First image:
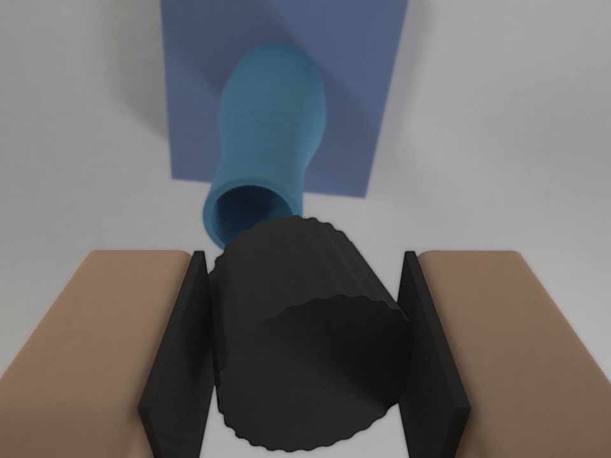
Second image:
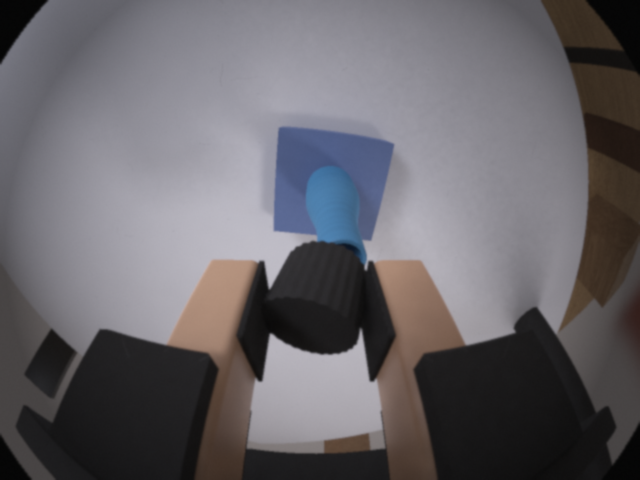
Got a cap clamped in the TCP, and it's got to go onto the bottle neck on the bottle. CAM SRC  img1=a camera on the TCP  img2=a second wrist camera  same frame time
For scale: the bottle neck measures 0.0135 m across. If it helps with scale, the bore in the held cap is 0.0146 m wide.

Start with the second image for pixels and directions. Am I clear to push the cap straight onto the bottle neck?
No. Tilt the cap's tail end 15 degrees right and 3 degrees closer to the camera, pivoting on its leading end. Shift the cap 4.4 mm right and 3.7 mm farther from the camera. Then guide it straight on.
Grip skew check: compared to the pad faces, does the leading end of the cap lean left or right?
right
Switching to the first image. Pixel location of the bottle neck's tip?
[252, 221]
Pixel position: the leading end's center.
[286, 286]
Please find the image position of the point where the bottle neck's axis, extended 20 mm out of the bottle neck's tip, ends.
[231, 335]
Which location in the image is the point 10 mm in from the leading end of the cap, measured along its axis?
[308, 344]
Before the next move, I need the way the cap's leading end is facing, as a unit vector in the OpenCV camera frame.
[-0.26, -0.45, 0.85]
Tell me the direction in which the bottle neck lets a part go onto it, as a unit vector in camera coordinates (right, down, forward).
[0.00, -0.55, 0.84]
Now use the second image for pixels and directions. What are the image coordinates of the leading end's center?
[325, 274]
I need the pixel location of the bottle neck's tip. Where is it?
[342, 260]
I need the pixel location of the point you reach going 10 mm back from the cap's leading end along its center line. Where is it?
[313, 310]
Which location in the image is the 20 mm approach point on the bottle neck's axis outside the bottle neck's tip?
[351, 319]
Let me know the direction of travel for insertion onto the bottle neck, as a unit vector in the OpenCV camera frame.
[0.00, -0.55, 0.84]
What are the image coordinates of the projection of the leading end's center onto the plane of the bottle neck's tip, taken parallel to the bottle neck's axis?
[324, 251]
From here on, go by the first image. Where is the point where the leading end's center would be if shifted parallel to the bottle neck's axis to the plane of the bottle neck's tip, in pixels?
[289, 240]
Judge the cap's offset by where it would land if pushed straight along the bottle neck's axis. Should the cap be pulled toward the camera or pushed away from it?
pulled
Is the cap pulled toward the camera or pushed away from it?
pushed
